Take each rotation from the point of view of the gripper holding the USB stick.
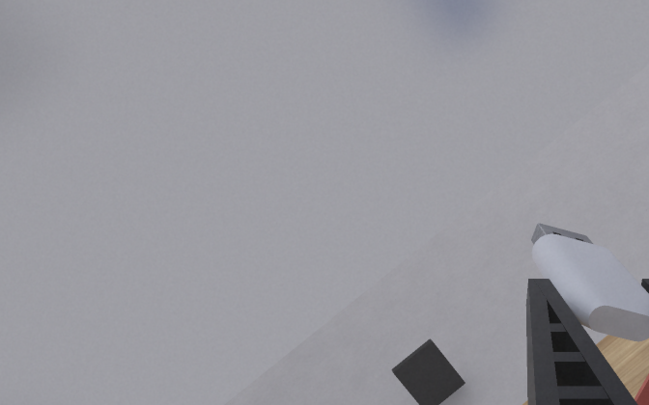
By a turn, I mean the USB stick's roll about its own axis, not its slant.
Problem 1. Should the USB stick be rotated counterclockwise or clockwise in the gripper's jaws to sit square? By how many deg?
15° counterclockwise

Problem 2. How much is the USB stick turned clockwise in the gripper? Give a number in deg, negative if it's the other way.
15

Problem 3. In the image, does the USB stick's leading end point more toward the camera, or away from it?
Away
